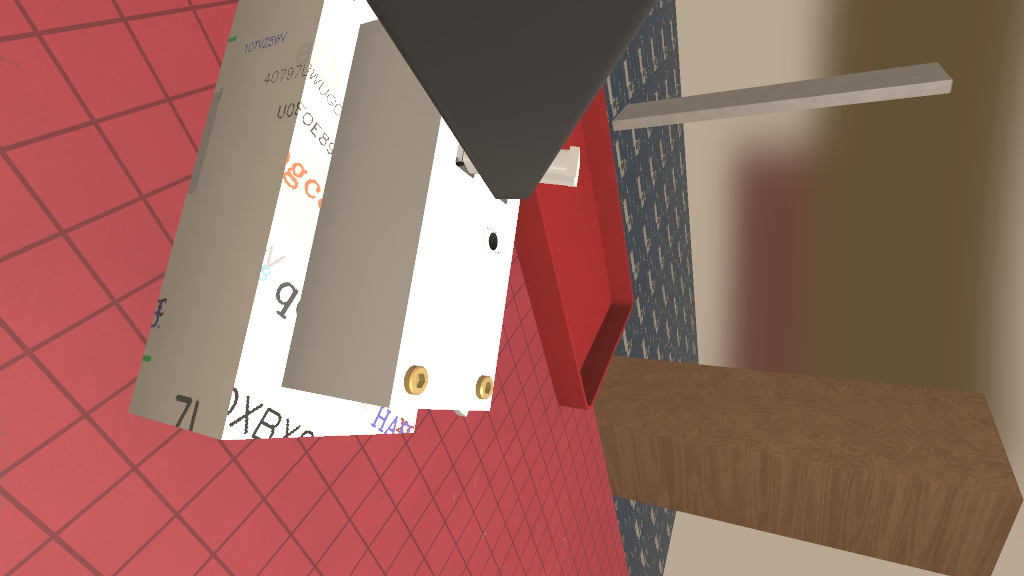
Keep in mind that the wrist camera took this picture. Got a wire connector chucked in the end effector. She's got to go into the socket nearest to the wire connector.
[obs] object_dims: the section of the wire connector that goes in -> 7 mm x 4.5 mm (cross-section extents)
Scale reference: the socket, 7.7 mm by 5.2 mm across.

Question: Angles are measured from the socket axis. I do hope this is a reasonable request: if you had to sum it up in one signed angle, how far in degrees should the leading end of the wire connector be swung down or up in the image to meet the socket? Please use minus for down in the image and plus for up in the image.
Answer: -11°
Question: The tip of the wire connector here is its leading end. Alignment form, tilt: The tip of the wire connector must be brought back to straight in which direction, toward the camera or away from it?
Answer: The tip must be brought back 17° away from the camera.
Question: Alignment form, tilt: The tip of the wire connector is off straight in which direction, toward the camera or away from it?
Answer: The tip is off straight by 17° toward the camera.
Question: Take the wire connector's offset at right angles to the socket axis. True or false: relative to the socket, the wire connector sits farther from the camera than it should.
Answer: False
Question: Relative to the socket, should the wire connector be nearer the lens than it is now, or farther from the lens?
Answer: Farther
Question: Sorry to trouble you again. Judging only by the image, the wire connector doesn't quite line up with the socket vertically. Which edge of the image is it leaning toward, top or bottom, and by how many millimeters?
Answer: Top, 0.8 mm
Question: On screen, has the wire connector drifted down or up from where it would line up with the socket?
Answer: Up
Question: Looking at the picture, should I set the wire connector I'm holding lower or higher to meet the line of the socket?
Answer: lower
